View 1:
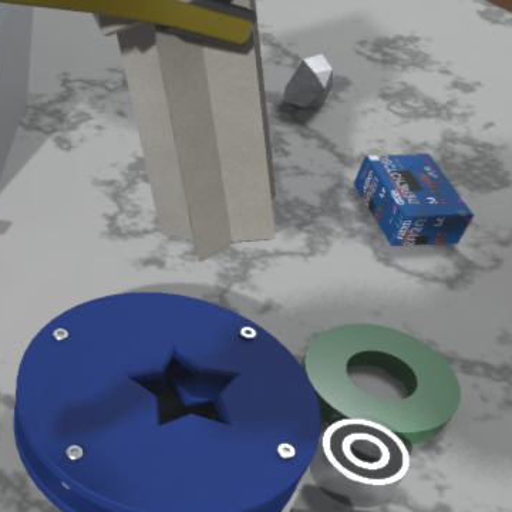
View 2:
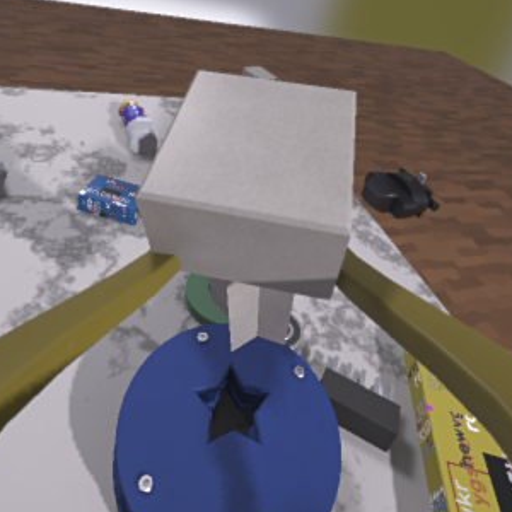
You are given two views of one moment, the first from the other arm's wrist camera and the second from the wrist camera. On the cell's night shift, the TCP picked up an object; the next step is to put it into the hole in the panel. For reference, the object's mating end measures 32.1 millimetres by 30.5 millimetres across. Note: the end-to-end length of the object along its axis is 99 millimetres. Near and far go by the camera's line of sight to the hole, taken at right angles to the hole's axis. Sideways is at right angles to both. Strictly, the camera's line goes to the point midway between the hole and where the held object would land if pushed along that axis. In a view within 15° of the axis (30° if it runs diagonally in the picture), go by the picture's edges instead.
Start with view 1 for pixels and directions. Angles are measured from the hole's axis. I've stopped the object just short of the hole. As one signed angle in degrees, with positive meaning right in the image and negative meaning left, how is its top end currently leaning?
-21°

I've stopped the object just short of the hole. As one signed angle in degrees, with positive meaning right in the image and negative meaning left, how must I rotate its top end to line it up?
21°

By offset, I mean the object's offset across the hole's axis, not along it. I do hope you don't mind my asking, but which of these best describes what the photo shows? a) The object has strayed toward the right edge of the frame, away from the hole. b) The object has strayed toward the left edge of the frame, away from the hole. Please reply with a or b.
b

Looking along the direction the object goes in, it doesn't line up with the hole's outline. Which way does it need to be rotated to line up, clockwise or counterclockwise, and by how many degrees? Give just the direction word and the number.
clockwise 4

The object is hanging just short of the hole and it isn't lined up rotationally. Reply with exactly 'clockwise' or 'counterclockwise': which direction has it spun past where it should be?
counterclockwise

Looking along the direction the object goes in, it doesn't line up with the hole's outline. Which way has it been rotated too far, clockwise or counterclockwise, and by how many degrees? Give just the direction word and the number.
counterclockwise 4

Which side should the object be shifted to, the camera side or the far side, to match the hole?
The camera side, 1.8 mm.

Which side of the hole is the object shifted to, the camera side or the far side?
The far side, 1.8 mm.

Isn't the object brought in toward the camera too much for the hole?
No
